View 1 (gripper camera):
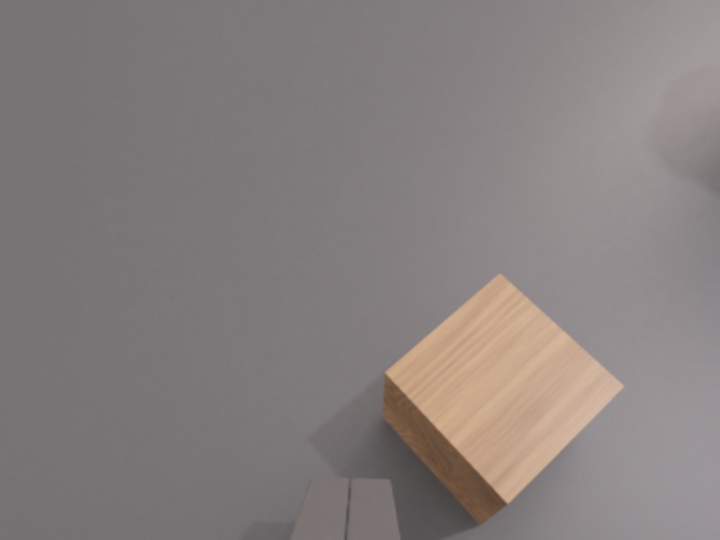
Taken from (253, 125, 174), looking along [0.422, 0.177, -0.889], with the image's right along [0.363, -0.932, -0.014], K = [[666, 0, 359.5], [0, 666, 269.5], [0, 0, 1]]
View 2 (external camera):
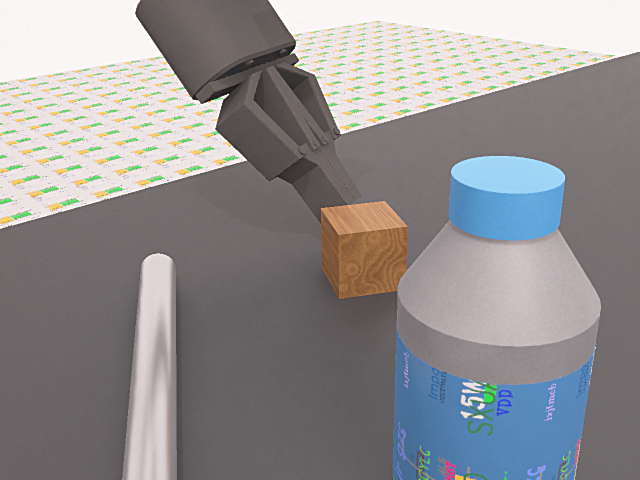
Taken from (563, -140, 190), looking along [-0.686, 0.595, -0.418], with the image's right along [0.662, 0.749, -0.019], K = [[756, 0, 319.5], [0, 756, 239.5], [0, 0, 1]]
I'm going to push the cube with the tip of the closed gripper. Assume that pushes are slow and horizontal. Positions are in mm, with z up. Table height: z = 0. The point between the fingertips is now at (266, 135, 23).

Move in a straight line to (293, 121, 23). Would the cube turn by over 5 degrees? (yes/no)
no
